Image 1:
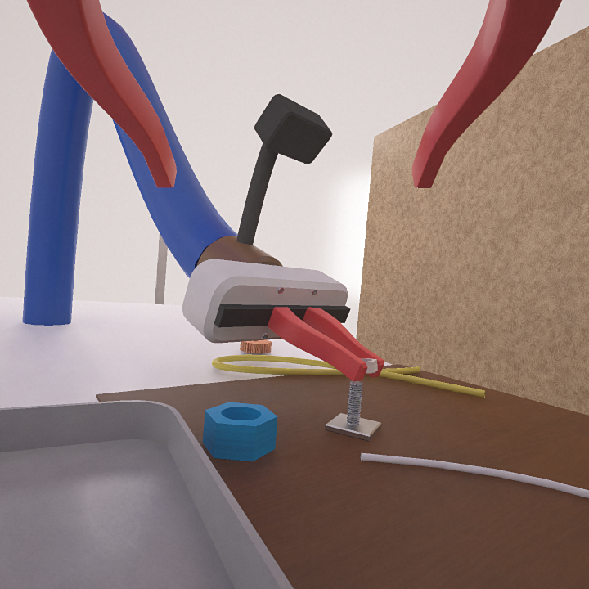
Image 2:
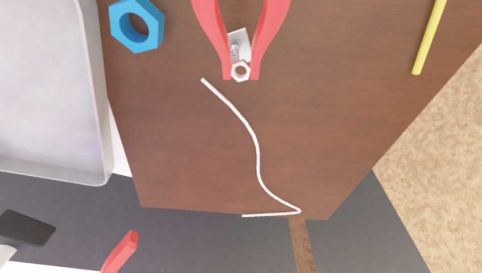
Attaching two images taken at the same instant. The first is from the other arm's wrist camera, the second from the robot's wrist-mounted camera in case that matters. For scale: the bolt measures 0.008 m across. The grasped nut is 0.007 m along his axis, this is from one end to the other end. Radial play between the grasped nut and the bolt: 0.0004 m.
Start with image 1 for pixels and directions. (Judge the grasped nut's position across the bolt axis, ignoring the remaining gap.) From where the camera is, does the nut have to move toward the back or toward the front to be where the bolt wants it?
front

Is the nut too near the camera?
No

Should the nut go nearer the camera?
Yes

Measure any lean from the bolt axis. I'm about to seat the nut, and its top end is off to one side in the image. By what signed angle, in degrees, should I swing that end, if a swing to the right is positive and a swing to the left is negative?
9°

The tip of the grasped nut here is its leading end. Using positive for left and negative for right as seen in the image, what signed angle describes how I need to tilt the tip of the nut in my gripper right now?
9°

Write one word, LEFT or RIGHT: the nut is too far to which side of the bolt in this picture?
RIGHT
